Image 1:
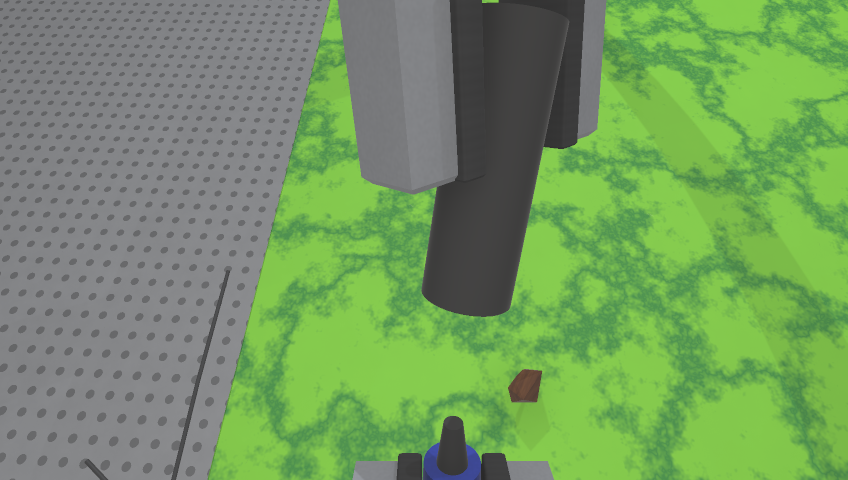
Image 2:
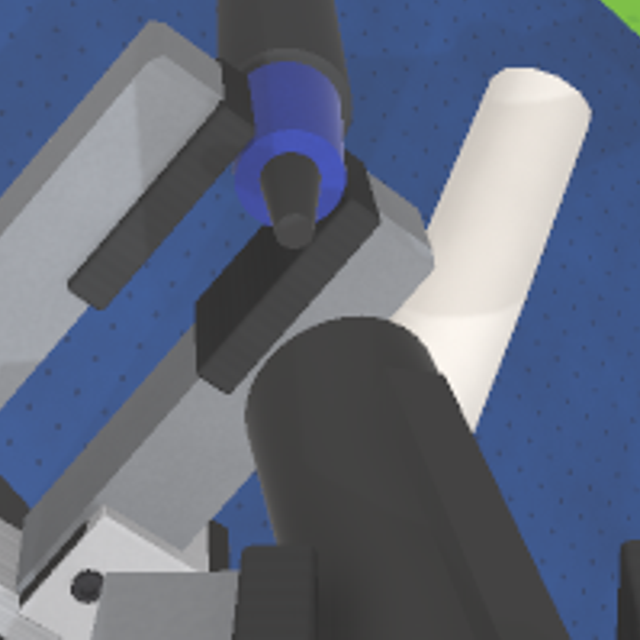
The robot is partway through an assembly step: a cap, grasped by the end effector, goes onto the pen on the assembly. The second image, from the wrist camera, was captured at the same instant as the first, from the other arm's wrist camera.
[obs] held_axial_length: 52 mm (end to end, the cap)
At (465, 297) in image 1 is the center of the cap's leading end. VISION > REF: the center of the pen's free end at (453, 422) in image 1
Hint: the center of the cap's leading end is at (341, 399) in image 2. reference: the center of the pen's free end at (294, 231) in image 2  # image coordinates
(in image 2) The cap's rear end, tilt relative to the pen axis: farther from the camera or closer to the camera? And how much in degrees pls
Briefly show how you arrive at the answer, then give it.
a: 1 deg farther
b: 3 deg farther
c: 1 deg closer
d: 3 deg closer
If it were straight, the cap would be seen about 38° from end-on
It's seen about 41° from end-on
Its rear end leans 41 - 38 = 3° farther from the camera, so its leading end points closer to the camera
Final answer: b

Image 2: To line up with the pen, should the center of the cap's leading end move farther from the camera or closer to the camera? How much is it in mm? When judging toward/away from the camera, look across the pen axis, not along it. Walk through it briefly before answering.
Image 2: leading end at (341, 399), pen at (294, 231)
Image 1: leading end at (465, 297), pen at (453, 422)
Let g be the gap along the axis, d the offset away from image 2's camera, and s the offset to the right in image 2
s ≈ 3.0 mm
In image 2 it looks 15.1 mm out along the axis: 0.52 g + 0.85 d - 0.01 s = 15.1
In image 1 it looks 23.4 mm out along the axis: 0.74 g - 0.43 d + 0.51 s = 23.4
Solving: g = 29.4 mm, d = -0.2 mm
Final answer: 0.2 mm farther

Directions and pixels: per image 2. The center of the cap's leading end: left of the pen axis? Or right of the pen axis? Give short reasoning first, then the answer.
Leading end at (341, 399), pen at (294, 231)
Gap along the axis ≈ 29.3 mm
Pushed straight on, it lands at (321, 226)
Its miss has a component of 27.2 px right
Scale that way ≈ 9.14 px/mm
Offset = 27.2 / 9.14 = 3.0 mm
Final answer: right

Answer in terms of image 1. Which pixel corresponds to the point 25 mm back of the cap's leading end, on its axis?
(487, 173)

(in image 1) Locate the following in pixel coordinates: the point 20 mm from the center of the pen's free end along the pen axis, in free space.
(455, 343)

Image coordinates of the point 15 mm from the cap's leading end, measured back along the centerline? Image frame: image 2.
(385, 519)

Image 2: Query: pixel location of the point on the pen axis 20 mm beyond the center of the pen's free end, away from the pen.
(304, 343)

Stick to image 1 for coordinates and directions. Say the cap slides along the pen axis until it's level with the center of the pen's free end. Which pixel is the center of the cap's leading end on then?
(461, 415)
